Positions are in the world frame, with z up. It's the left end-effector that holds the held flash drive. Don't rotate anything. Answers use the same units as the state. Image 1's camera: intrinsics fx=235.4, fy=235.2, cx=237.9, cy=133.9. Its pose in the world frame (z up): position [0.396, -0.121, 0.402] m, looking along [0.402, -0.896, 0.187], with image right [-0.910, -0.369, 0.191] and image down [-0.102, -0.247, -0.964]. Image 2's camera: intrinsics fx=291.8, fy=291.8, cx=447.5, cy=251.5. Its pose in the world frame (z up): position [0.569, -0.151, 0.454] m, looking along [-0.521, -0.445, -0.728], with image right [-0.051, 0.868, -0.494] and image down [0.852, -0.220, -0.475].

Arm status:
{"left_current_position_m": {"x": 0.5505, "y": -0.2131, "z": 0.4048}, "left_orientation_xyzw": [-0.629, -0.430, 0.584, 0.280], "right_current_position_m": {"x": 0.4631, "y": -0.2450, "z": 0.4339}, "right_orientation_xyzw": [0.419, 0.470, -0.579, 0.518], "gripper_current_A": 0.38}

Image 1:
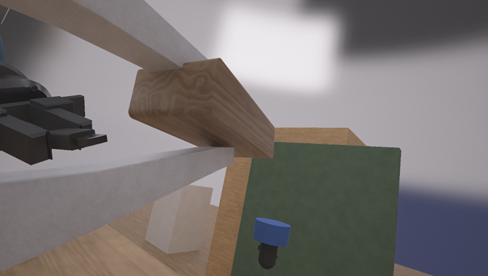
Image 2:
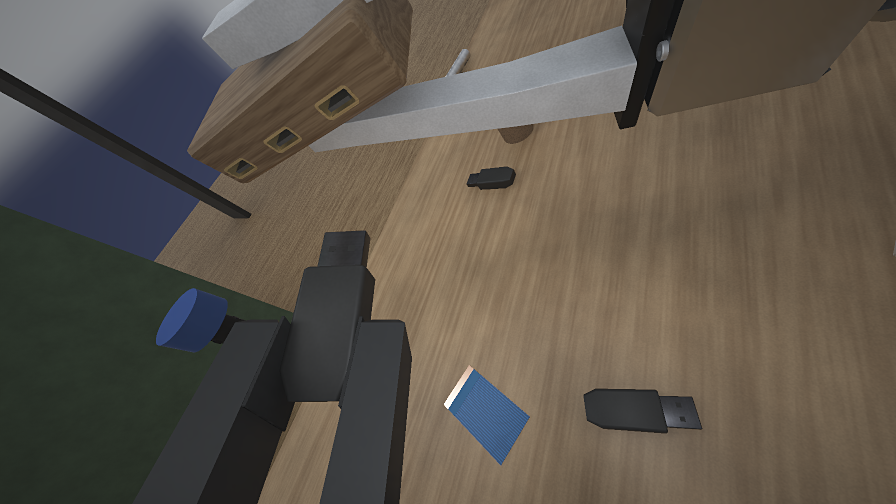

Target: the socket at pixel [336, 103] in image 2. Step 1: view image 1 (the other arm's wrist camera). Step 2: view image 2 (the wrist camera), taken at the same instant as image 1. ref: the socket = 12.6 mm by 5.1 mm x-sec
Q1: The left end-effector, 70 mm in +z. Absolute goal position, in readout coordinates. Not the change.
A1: {"x": 0.5505, "y": -0.2131, "z": 0.4748}

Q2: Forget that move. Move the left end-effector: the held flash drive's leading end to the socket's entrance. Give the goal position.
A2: {"x": 0.5090, "y": -0.2143, "z": 0.4214}
